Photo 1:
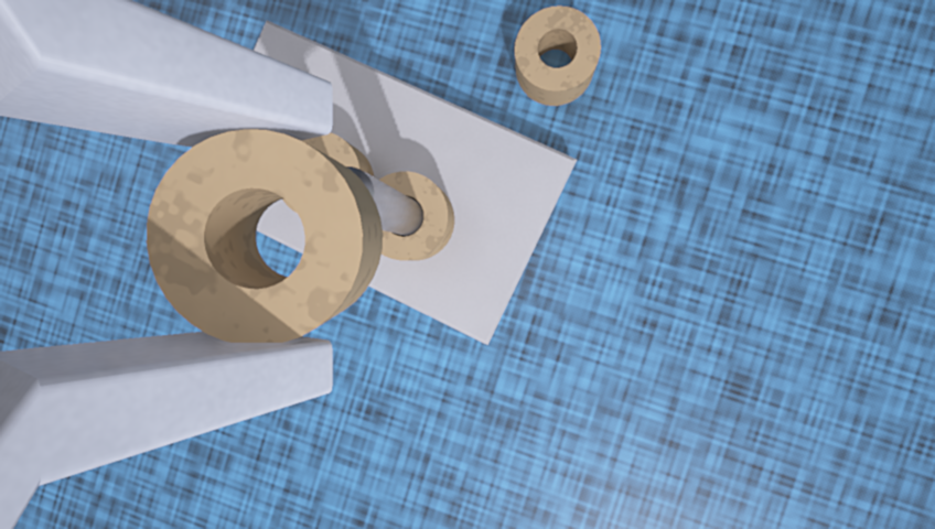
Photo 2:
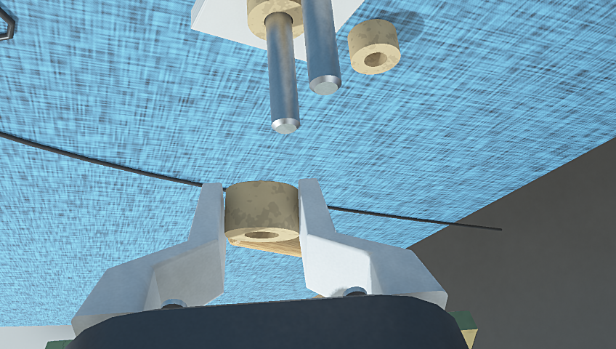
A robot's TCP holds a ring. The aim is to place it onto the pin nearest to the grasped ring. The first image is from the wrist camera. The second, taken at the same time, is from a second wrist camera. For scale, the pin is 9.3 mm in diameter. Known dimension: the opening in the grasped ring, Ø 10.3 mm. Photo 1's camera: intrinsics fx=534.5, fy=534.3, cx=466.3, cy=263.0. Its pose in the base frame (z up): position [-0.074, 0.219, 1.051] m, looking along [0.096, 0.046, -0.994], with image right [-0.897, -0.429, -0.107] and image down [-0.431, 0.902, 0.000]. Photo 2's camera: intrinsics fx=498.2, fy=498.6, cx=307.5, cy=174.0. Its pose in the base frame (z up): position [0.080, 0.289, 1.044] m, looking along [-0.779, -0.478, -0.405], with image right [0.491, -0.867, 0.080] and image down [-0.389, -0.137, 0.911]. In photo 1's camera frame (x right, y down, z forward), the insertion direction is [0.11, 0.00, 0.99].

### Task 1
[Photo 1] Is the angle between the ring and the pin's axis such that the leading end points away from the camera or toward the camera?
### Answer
away
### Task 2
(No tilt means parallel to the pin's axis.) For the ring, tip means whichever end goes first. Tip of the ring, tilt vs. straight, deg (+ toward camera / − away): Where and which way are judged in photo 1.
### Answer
-7°
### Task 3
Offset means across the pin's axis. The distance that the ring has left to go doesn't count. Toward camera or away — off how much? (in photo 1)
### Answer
2.9 mm toward the camera.
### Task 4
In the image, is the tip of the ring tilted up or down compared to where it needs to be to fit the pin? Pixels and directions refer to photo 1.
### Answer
up
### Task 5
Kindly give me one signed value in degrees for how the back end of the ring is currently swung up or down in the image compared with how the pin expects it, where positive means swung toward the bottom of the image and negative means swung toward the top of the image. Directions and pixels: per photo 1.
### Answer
+2°
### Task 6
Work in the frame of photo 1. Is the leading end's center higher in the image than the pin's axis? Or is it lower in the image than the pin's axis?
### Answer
lower
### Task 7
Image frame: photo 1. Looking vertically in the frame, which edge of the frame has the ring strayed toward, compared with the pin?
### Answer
The bottom edge
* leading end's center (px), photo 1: (296, 237)
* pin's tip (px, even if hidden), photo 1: (344, 192)
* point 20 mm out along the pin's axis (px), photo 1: (293, 172)
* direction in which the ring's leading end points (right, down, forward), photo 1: [0.00, -0.06, 1.00]
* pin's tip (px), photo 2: (286, 128)
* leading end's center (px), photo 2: (262, 191)
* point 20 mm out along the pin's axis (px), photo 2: (290, 186)
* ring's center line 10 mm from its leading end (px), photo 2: (262, 223)
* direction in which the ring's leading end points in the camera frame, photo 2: [-0.01, -0.95, 0.31]
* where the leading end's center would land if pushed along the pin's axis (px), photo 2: (259, 131)
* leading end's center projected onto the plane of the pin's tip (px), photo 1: (349, 243)
